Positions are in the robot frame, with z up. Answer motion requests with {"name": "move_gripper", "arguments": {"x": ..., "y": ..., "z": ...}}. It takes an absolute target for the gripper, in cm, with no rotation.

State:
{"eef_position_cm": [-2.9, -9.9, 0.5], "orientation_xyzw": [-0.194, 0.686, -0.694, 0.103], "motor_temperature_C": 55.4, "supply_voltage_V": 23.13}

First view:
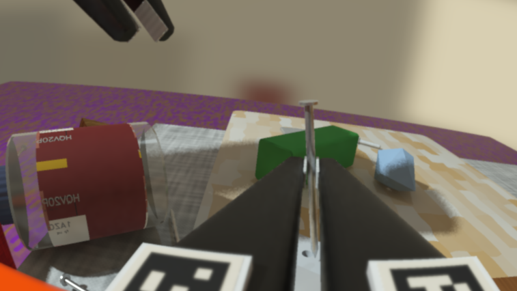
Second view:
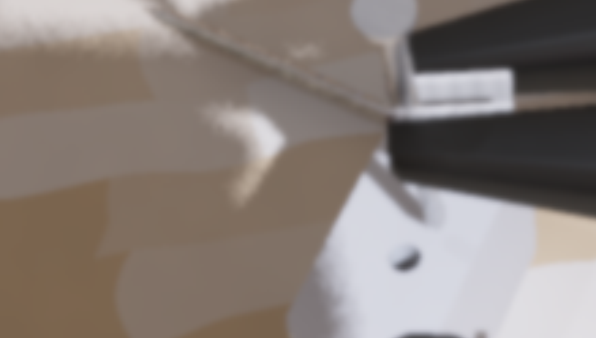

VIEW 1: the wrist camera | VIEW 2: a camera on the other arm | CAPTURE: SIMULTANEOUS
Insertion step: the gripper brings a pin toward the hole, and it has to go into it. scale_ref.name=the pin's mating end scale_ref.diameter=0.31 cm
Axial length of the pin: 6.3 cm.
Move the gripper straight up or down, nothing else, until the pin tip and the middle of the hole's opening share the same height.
{"name": "move_gripper", "arguments": {"x": -2.9, "y": -9.9, "z": 0.3}}
